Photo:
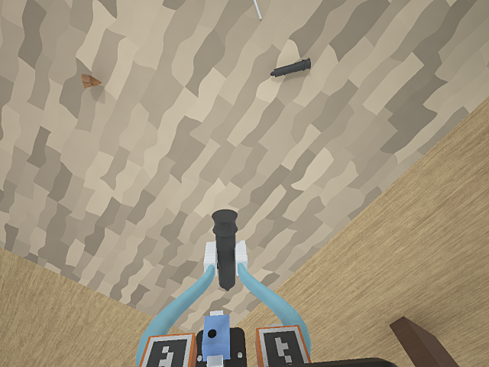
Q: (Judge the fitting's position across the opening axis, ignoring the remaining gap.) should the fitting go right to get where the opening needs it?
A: no

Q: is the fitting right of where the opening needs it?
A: yes

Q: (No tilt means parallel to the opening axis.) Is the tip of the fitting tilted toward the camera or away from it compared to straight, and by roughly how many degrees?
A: Away from the camera, 2°
